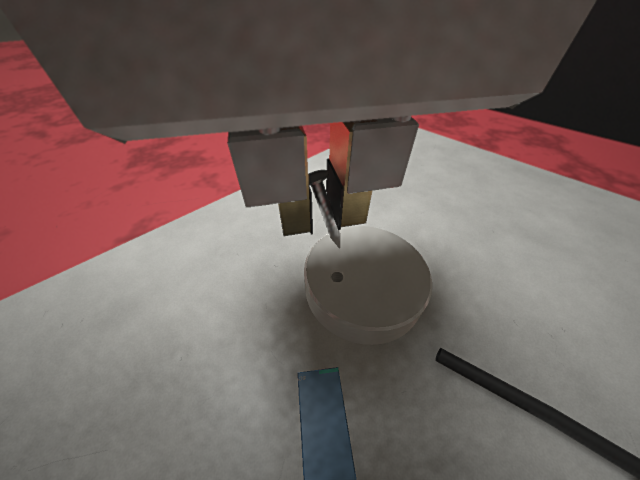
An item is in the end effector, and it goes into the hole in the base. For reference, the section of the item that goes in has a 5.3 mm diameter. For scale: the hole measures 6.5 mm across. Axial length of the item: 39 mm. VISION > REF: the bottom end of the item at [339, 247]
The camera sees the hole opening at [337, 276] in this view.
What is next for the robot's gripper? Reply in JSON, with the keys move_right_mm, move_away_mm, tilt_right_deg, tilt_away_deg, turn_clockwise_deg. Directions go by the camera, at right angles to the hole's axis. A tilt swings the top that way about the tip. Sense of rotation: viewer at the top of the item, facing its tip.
{"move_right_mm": 0.2, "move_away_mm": -5.0, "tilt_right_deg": 19, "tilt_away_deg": -8, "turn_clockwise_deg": 0}
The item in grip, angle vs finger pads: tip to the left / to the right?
right
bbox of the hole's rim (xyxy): [331, 271, 343, 281]
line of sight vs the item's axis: 52 degrees
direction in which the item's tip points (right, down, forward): [0.31, 0.76, 0.57]
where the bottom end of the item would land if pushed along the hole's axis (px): [337, 268]
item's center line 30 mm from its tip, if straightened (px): [344, 198]
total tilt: 21 degrees
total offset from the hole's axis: 5.0 mm
